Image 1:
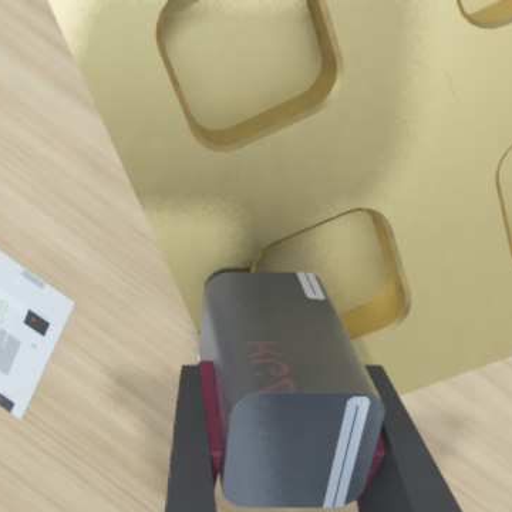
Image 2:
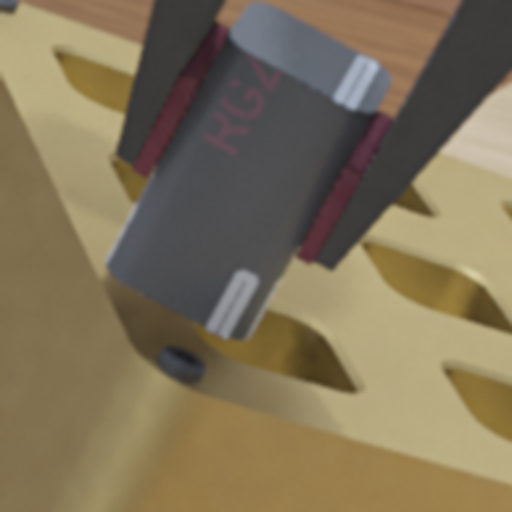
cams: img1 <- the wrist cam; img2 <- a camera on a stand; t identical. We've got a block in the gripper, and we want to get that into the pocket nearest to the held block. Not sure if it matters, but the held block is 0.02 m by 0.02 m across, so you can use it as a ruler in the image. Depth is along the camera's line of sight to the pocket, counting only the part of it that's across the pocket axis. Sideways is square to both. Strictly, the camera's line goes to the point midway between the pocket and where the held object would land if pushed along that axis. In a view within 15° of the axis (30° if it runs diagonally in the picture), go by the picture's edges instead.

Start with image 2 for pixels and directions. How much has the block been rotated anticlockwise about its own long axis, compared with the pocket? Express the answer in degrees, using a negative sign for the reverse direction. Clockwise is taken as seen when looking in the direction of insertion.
-26
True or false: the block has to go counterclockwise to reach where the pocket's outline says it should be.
True.
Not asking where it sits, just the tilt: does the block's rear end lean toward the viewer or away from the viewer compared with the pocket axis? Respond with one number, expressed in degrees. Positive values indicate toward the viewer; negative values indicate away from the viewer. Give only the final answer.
5
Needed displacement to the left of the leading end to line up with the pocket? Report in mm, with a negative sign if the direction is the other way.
-12
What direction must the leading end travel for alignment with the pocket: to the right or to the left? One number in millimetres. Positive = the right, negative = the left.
12
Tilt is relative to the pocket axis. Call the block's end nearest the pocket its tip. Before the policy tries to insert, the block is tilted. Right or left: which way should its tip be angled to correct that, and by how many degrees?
Right, 2 degrees
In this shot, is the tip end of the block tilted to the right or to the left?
It's tilted to the left.
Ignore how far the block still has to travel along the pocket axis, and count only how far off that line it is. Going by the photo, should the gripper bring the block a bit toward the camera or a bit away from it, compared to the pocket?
A bit away from the camera, 5 mm.
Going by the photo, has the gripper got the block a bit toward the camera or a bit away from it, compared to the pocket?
A bit toward the camera, 5 mm.
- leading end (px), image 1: [259, 325]
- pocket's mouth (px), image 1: [331, 289]
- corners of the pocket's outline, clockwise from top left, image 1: [246, 258], [379, 202], [413, 319], [289, 366]
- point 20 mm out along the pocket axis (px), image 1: [359, 340]
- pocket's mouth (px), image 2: [269, 335]
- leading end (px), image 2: [188, 281]
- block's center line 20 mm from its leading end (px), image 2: [259, 152]
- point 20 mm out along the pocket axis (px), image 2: [337, 202]
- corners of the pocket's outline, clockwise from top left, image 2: [171, 273], [321, 319], [369, 398], [213, 352]
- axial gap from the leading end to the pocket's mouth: 4 mm
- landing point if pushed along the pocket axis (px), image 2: [176, 305]
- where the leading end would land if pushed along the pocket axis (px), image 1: [256, 317]
